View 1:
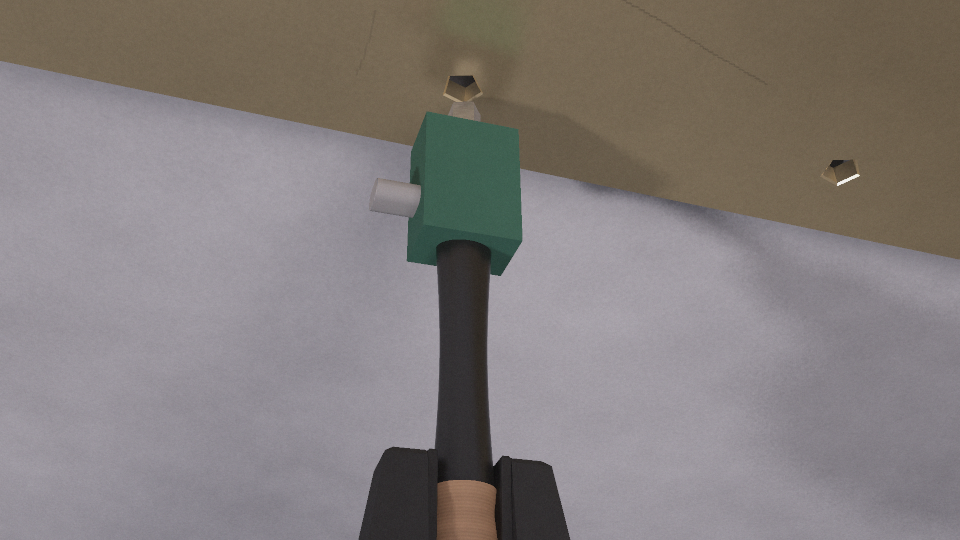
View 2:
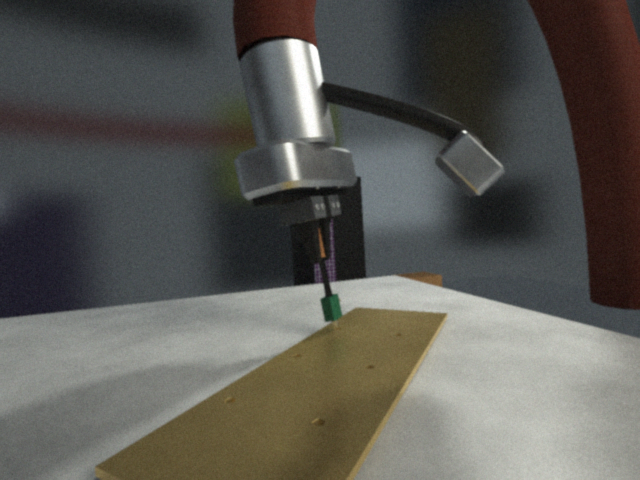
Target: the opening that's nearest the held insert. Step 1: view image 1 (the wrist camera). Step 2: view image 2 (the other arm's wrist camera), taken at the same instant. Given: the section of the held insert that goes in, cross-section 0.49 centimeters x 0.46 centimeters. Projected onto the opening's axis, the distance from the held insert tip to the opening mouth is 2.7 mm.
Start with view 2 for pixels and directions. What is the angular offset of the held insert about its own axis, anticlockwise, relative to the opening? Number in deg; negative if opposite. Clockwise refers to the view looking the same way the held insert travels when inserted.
-3
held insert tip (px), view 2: (335, 325)
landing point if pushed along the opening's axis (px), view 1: (464, 98)
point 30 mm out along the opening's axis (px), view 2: (335, 292)
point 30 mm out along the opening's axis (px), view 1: (449, 239)
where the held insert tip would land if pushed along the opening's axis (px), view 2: (335, 328)
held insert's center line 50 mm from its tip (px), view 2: (322, 266)
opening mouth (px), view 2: (337, 328)
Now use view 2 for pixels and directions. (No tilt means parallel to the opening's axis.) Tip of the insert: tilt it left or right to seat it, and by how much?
Left by 8°
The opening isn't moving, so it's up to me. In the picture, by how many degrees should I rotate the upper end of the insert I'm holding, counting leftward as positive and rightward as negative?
-8°
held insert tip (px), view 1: (463, 110)
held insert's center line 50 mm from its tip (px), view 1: (463, 425)
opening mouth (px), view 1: (462, 89)
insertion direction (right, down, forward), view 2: [0.06, 1.00, 0.03]
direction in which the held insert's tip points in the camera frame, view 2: [0.20, 0.98, 0.04]
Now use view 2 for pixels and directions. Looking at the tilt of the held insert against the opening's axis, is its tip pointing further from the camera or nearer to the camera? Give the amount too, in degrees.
further, 1 deg
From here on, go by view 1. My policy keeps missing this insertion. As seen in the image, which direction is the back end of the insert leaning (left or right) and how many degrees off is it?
Right, 3 degrees
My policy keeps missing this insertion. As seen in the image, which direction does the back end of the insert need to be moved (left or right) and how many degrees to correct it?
Left, 3 degrees
